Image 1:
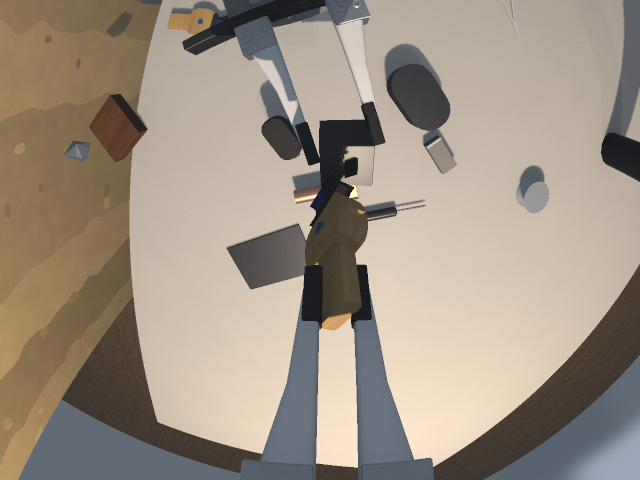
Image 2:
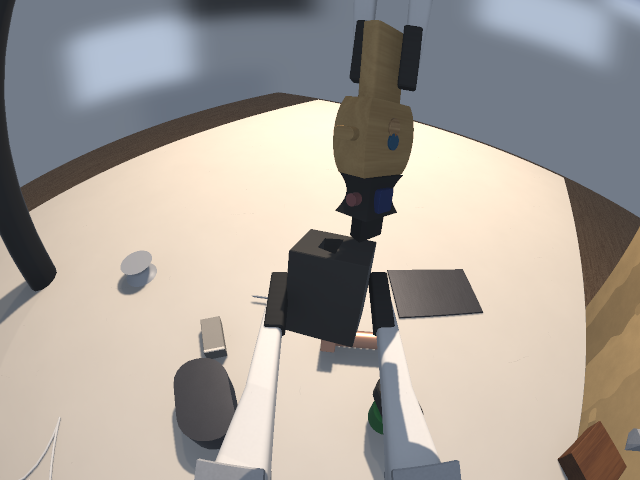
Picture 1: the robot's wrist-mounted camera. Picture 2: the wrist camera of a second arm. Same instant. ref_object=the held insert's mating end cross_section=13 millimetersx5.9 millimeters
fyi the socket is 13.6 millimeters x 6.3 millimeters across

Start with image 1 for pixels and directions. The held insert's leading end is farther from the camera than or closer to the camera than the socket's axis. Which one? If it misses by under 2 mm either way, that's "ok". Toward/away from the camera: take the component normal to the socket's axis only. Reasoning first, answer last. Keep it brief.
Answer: Image 1: tip at (330, 186), socket at (351, 166)
Image 2: tip at (363, 236), socket at (330, 244)
Let g be the gap along the axis, d the offset away from image 1's camera, and s the offset to the right in image 1
s ≈ -10.4 mm
In image 1 it looks 8.0 mm out along the axis: 0.52 g + 0.85 d + 0.06 s = 8.0
In image 2 it looks 4.4 mm out along the axis: 0.92 g + 0.38 d + 0.05 s = 4.4
Solving: g = 1.5 mm, d = 9.2 mm
=> Farther
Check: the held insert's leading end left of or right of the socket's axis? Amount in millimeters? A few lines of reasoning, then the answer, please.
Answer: Tip at (330, 186), socket at (351, 166)
Gap along the axis ≈ 1.6 mm
Pushed straight in, it lands at (330, 184)
Its miss has a component of 21.8 px left
Scale that way ≈ 2.11 px/mm
Offset = 21.8 / 2.11 = 10.3 mm
=> Left, 10.3 mm
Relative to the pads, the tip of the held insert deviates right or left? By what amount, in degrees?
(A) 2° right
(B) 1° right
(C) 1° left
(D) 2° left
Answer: D
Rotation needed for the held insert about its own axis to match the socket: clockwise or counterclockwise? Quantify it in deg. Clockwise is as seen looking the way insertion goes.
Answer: Counterclockwise, 30°
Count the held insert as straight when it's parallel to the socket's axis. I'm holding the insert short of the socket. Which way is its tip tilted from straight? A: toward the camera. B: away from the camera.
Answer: B
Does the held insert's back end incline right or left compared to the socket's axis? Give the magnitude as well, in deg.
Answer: Right, 1°
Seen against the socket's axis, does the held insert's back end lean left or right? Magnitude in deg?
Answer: Right, 1°
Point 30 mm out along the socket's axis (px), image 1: (357, 206)
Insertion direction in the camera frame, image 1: [0.01, -0.71, 0.71]
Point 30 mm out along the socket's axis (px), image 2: (341, 153)
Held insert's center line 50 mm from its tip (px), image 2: (380, 91)
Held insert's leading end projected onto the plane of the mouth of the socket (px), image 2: (363, 240)
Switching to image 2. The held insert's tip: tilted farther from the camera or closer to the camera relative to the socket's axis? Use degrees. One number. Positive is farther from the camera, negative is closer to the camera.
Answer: +2
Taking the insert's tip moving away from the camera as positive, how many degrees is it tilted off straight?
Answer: 2°
